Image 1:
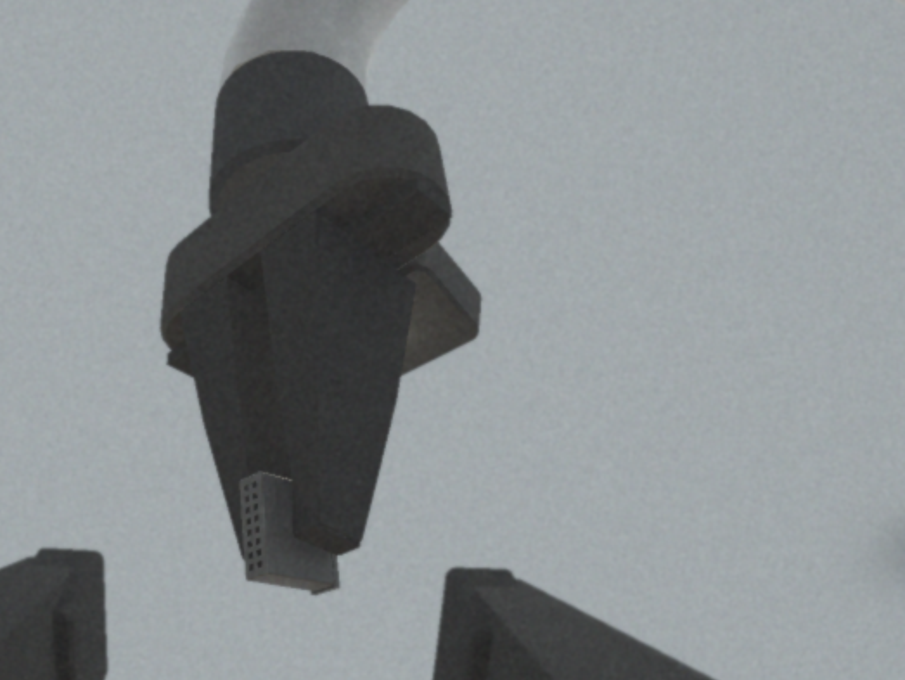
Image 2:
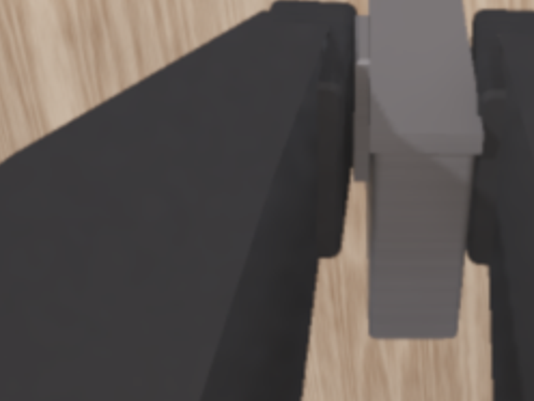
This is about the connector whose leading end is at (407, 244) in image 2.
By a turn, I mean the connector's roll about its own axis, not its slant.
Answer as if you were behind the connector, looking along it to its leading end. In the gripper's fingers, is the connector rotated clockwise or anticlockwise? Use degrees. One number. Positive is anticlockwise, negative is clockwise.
+4
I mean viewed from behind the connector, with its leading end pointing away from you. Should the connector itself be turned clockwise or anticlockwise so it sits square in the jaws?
Clockwise
